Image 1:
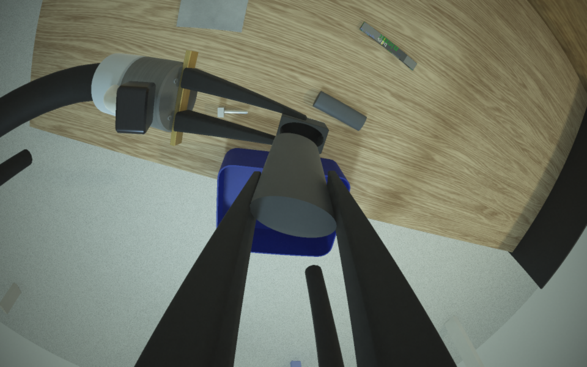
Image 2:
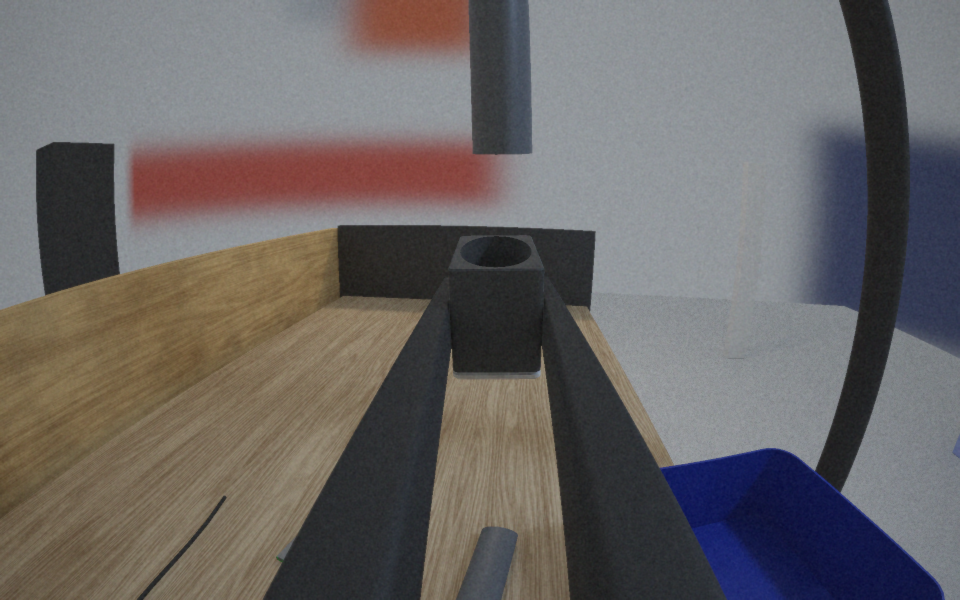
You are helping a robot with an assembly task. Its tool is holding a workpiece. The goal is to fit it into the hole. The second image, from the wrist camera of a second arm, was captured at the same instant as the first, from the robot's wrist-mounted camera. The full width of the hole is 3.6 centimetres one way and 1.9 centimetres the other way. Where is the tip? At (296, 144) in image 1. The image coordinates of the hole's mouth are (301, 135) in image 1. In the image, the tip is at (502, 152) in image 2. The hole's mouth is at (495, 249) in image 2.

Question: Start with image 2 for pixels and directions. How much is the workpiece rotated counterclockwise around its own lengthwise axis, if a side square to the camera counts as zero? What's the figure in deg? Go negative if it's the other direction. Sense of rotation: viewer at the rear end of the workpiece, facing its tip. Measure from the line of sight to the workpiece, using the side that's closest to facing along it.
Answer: 0

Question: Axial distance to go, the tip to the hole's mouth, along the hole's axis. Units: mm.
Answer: 25.8 mm

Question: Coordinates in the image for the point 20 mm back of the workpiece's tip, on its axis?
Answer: (500, 74)

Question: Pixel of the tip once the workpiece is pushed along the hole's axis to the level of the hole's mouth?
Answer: (503, 253)

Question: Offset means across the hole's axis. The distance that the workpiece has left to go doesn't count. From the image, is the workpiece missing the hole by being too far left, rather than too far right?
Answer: No

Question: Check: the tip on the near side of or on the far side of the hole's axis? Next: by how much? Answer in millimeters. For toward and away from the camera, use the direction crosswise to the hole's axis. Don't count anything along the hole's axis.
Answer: 4.3 mm to the near side

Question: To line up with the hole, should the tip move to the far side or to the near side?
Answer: far side

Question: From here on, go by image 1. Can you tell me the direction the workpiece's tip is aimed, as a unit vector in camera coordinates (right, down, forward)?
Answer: [0.03, -0.40, 0.92]

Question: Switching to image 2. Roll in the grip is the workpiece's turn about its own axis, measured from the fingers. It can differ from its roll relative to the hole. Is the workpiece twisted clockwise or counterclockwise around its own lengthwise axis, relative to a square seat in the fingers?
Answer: clockwise

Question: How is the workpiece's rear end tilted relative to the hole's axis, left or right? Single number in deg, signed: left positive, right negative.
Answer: 0

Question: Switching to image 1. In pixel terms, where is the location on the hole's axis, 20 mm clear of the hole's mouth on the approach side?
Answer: (302, 141)

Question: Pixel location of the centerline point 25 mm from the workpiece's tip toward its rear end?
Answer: (295, 155)

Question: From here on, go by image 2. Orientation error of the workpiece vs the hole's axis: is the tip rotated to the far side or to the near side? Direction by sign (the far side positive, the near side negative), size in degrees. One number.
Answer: 1

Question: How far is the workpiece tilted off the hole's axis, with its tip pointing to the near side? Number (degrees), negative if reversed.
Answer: -1

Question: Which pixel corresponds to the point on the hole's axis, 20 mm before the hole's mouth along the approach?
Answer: (494, 174)

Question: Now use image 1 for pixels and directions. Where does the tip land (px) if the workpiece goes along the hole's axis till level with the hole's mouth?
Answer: (295, 136)

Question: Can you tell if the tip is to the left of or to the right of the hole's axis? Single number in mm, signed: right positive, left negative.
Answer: -4.7

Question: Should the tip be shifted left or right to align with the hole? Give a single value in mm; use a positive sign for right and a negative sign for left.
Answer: 4.7

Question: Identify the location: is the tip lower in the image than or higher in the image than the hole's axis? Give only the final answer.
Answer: lower

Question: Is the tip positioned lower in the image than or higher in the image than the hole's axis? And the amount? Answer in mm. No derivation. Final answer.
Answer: 0.7 mm lower
